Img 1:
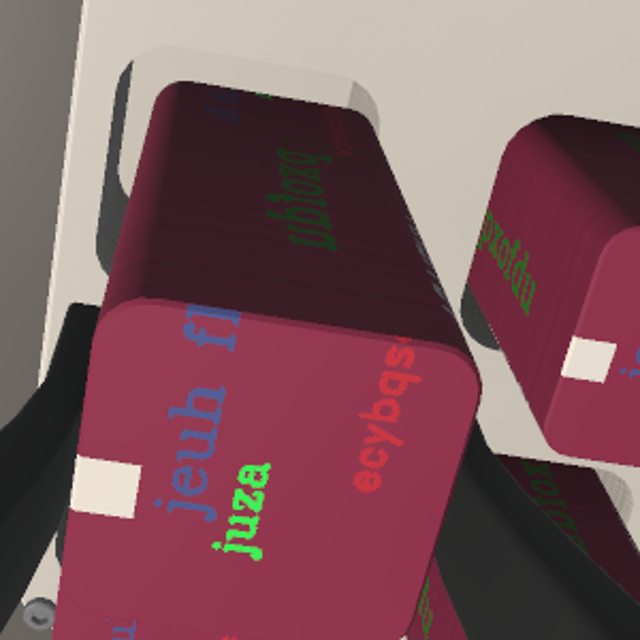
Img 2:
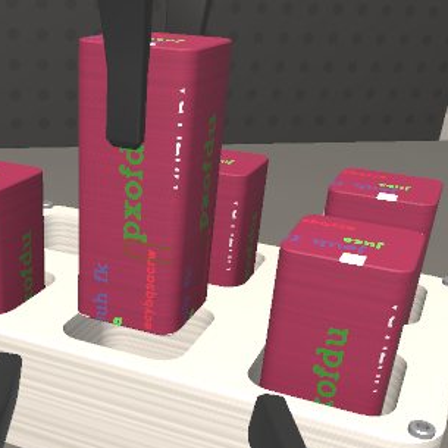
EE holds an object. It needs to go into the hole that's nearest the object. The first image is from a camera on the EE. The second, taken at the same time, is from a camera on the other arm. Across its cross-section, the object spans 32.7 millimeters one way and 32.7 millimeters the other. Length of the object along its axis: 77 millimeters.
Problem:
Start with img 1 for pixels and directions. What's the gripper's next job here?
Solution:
It's lined up and straight, so push it straight in.

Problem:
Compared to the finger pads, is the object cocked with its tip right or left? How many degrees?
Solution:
0°
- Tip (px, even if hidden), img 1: (250, 200)
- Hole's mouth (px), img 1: (234, 188)
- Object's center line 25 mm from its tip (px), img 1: (252, 263)
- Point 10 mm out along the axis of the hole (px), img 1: (234, 210)
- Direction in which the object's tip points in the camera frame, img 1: [0.00, -0.41, 0.91]
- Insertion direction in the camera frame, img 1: [0.00, -0.41, 0.91]
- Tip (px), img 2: (143, 305)
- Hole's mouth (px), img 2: (140, 321)
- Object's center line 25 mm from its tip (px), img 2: (147, 229)
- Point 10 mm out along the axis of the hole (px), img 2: (141, 292)
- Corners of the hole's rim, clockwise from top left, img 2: (52, 333), (111, 286), (221, 311), (175, 365)
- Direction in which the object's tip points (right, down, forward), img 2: [-0.03, 0.87, 0.49]
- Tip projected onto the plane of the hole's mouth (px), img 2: (142, 318)
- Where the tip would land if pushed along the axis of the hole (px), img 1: (249, 190)

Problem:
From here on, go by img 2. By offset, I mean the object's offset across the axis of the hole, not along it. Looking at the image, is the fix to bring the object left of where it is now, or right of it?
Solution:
The fix is to bring it left.

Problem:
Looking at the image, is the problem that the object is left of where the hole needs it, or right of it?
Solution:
It's right of it.

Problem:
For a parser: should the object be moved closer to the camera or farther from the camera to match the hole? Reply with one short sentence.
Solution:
It should be moved closer to the camera.

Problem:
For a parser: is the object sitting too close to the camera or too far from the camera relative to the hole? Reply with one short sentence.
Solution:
It is too far from the camera.
